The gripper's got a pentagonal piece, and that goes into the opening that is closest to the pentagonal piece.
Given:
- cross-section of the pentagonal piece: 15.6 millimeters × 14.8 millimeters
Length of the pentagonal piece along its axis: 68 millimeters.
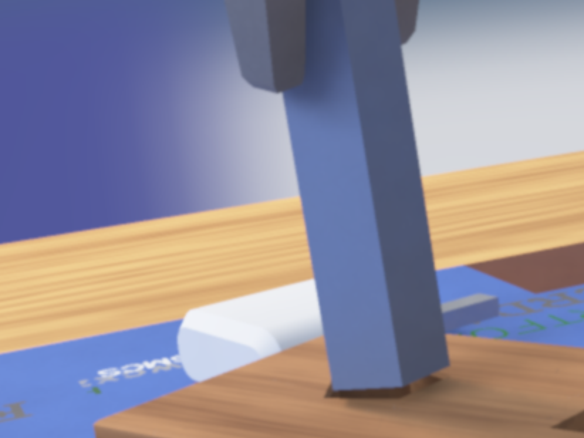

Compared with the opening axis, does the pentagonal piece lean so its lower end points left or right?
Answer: Right

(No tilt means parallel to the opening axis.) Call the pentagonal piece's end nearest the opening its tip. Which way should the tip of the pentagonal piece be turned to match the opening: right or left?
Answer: Left

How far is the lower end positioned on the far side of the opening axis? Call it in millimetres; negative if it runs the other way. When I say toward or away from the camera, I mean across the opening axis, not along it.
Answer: -4

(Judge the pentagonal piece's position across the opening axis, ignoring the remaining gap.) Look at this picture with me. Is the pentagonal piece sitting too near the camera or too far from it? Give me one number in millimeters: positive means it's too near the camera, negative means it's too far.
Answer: +4 mm

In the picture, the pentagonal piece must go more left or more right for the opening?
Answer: More left

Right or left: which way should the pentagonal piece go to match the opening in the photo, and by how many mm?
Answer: Left, 1 mm
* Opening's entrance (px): (383, 381)
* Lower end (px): (387, 374)

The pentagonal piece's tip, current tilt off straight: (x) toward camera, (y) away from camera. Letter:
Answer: x

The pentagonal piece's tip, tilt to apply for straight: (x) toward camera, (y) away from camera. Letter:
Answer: y
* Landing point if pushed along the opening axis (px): (389, 389)
